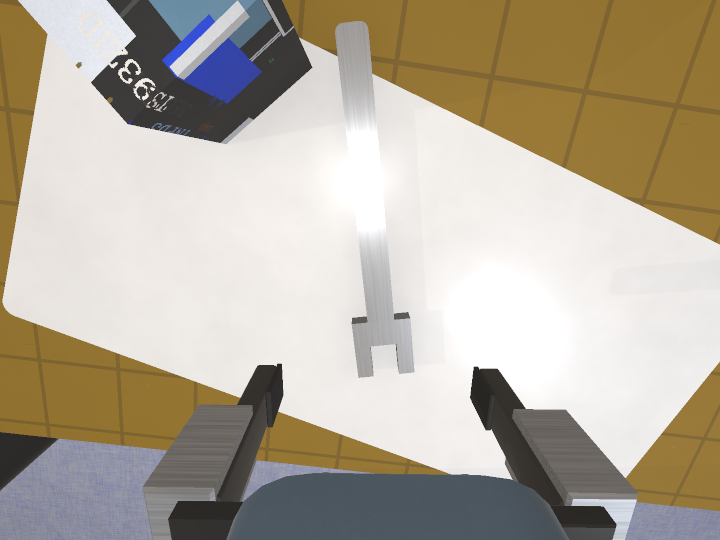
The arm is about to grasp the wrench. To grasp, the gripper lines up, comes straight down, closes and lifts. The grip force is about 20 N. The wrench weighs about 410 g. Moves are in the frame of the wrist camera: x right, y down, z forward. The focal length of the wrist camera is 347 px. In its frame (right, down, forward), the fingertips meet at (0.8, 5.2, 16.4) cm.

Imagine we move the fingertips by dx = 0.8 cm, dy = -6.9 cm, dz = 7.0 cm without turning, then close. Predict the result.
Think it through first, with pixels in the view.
Open fingertips: (317, 244) and (450, 246)
Their height above the table: 0.6 cm
Way in: clear.
The fingers overlap it by 0.5 cm from their tips.
Width at the pads: 2.0 cm
Once gripped, the pads press on it about 5° from head-on.
Weight: about 410 g
Center of mass: (372, 236), 0.6 cm horizontally from the middle of where it's gripped
The pads can hold that.
Answer: It's held firmly, and lifts cleanly.
